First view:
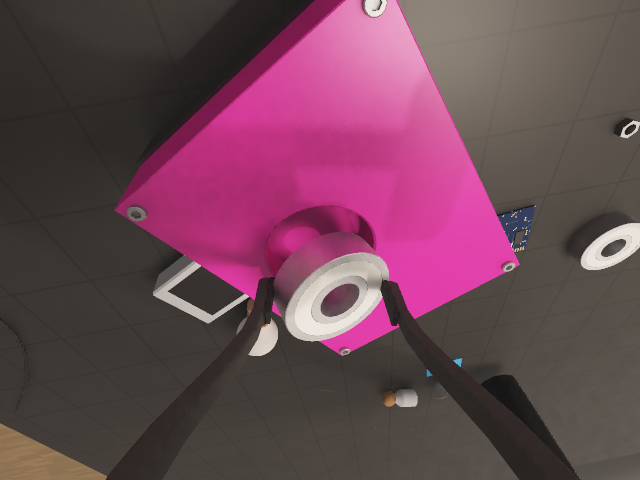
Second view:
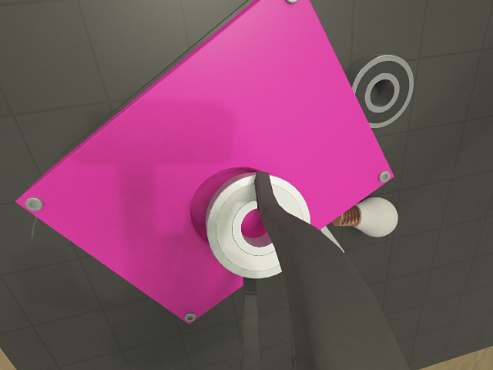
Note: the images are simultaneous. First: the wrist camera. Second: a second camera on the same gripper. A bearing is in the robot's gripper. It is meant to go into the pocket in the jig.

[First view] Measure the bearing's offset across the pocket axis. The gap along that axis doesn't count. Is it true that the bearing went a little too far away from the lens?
Yes
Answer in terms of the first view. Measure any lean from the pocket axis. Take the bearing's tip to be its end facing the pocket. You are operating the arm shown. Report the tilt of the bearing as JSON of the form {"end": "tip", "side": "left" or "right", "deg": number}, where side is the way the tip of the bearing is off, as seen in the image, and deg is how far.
{"end": "tip", "side": "left", "deg": 18}
